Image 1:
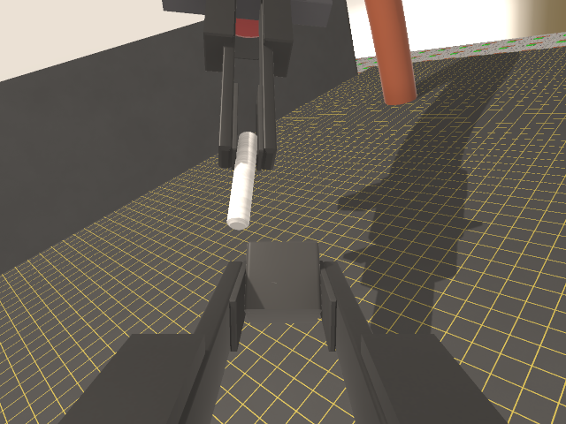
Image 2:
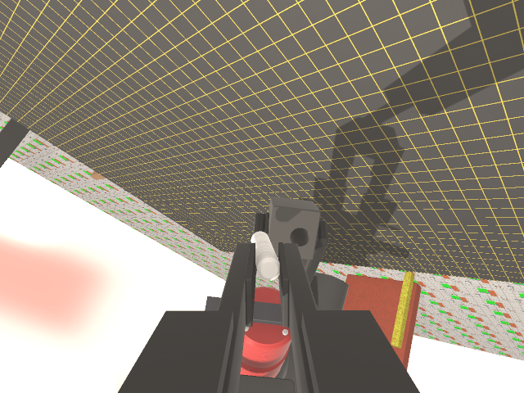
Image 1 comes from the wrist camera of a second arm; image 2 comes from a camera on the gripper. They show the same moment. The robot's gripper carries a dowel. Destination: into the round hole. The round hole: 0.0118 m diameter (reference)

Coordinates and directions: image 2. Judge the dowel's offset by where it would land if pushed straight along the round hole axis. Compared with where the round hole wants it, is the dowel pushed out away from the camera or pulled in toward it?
Pulled in
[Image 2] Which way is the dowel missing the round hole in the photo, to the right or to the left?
It's missing it to the left.
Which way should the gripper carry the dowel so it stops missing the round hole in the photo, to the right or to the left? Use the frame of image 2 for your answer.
It should carry it to the right.
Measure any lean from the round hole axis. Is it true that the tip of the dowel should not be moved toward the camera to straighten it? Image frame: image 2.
No
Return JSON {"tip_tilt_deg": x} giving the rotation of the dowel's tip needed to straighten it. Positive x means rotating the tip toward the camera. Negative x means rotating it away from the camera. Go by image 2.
{"tip_tilt_deg": 4.1}
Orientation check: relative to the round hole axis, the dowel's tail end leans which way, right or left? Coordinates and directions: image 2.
right
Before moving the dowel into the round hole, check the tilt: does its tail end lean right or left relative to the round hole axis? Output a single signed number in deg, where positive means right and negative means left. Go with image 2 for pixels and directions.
+4.4
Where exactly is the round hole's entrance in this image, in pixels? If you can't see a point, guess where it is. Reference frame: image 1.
[292, 252]
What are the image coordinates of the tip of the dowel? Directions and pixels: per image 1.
[237, 226]
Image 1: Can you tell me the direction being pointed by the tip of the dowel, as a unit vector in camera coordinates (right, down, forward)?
[-0.05, 0.86, -0.52]
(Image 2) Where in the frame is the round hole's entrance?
[299, 237]
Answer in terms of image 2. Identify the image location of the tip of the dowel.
[259, 239]
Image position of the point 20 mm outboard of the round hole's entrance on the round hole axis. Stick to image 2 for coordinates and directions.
[304, 249]
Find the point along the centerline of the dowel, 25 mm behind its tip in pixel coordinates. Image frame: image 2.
[263, 251]
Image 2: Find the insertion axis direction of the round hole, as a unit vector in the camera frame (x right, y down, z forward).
[-0.02, -0.20, 0.98]
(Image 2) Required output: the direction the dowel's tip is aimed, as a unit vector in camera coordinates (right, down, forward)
[-0.08, -0.12, 0.99]
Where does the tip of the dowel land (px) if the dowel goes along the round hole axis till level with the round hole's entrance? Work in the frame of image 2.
[259, 232]
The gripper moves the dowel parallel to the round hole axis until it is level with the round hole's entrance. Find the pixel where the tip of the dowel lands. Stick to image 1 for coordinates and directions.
[236, 252]
